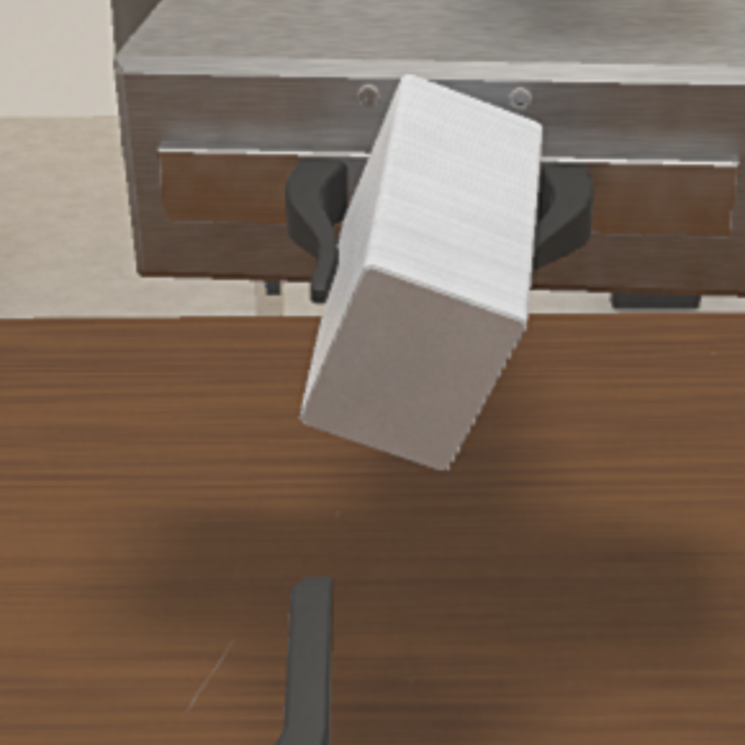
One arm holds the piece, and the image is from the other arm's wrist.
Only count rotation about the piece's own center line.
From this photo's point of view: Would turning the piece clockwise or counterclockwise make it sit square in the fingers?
Counterclockwise
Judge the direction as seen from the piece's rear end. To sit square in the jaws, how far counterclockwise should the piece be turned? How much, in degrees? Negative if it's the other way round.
-22
